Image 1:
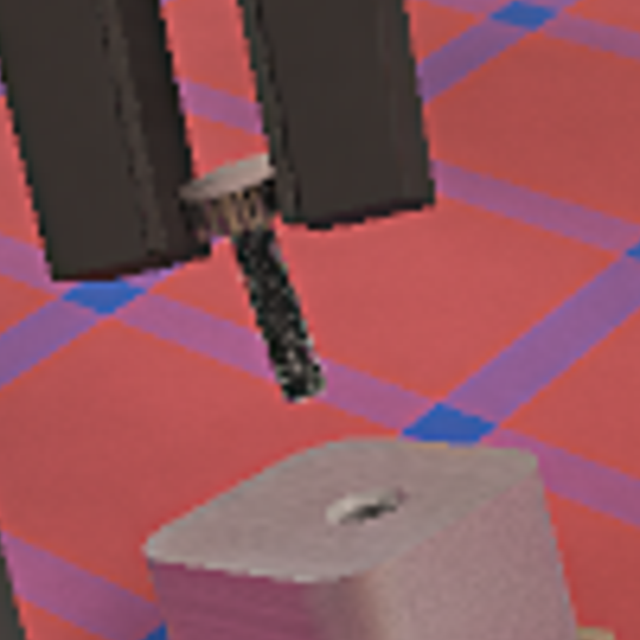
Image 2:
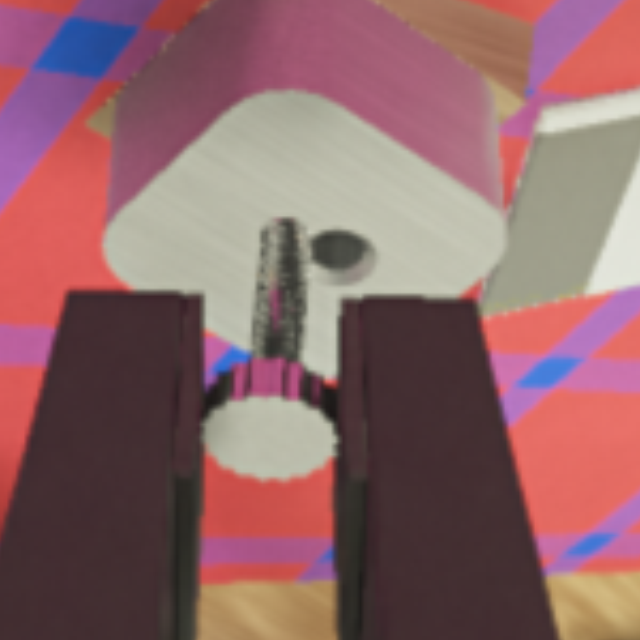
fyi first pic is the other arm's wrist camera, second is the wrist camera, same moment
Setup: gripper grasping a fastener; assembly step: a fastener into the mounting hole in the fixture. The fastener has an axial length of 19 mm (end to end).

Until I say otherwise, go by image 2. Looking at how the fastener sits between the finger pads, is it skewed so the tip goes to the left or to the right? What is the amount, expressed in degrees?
Right, 3 degrees
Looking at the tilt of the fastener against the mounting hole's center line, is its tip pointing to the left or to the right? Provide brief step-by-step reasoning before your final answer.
Tip at [286, 234]
10 mm back along its center line: [277, 335]
If it were straight, that would be at [285, 331]
The difference has a component of 8.1 px to the left
At about 13.86 px/mm, that's 8.1 / 13.86 = 0.6 mm
Its rear end leans asin(0.6 / 10) = 3° that way, so its tip points to the right
Final answer: Right
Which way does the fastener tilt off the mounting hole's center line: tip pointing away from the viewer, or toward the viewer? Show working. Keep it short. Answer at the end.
If it were straight, the fastener would be seen about 44° from end-on
It's seen about 47° from end-on
Its rear end leans 47 - 44 = 3° away from the viewer, so its tip points toward the viewer
Final answer: Toward
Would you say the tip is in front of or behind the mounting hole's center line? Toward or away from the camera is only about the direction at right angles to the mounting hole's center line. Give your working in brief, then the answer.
Image 2: tip at [286, 234], mounting hole at [337, 258]
Image 1: tip at [305, 392], mounting hole at [365, 505]
Let g be the gap along the axis, d the offset away from image 2's camera, and s the offset to the right in image 2
s ≈ -3.9 mm
In image 2 it looks -1.8 mm out along the axis: 0.7 g + 0.71 d + 0.01 s = -1.8
In image 1 it looks 10.3 mm out along the axis: 0.94 g - 0.33 d - 0.05 s = 10.3
Solving: g = 7.3 mm, d = -9.7 mm
Final answer: In front
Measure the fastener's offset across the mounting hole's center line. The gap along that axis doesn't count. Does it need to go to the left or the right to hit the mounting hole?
right
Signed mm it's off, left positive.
3.9 mm
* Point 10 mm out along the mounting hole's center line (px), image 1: [335, 389]
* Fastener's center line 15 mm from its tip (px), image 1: [249, 227]
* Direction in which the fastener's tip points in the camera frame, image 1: [0.36, 0.88, 0.32]
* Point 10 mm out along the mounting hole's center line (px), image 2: [338, 349]
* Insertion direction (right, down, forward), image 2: [-0.03, -0.75, 0.66]
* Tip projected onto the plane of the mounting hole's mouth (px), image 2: [286, 168]
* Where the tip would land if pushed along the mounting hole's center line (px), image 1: [326, 472]
